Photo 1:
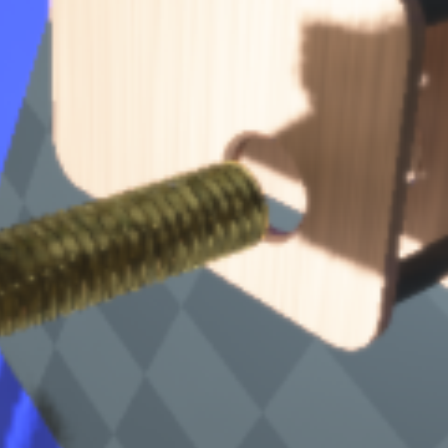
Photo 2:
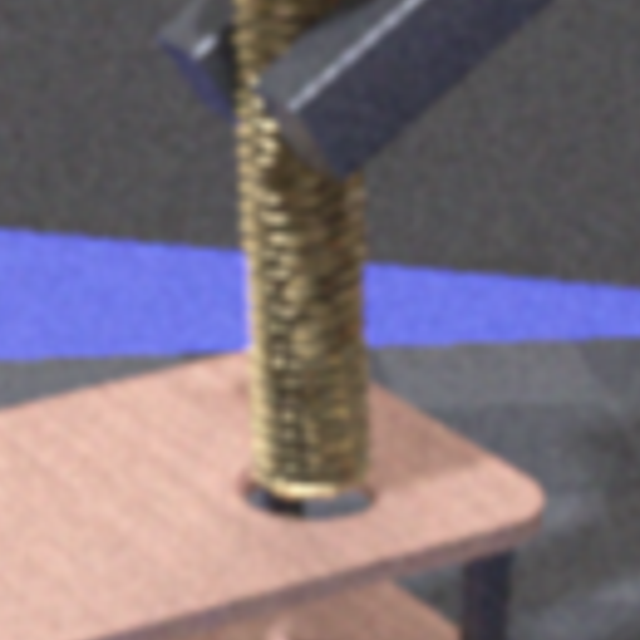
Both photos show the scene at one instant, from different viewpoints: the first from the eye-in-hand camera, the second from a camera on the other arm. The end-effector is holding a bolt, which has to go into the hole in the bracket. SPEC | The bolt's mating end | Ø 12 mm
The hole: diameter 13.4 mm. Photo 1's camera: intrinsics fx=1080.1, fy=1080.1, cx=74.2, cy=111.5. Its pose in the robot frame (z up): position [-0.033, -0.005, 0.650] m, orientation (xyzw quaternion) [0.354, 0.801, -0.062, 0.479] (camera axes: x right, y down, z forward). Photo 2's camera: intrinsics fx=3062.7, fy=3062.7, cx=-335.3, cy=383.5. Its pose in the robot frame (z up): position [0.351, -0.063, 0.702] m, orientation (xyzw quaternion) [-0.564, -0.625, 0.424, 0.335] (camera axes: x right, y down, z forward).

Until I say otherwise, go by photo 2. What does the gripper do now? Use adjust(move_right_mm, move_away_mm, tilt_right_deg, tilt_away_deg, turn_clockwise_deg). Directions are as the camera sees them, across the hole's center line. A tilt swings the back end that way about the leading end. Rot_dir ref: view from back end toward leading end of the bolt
adjust(-0.3, 1.9, 3, 2, 0)
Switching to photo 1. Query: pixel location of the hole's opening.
[261, 187]
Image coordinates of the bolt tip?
[240, 203]
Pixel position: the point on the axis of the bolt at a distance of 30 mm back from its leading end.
[37, 270]
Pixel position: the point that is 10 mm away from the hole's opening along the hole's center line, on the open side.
[202, 210]
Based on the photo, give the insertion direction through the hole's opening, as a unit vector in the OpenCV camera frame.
[0.81, -0.24, 0.53]
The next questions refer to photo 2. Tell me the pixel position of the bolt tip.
[312, 471]
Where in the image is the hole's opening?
[309, 487]
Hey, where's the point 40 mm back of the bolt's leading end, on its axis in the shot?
[300, 101]
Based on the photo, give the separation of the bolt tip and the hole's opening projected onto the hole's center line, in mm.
3 mm
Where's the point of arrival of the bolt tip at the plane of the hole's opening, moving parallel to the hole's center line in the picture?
[311, 495]
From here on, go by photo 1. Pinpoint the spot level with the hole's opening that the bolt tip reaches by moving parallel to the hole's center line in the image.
[255, 197]
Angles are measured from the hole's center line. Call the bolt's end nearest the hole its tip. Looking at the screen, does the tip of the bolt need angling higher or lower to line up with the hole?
Higher
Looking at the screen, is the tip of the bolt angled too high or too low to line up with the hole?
Too low
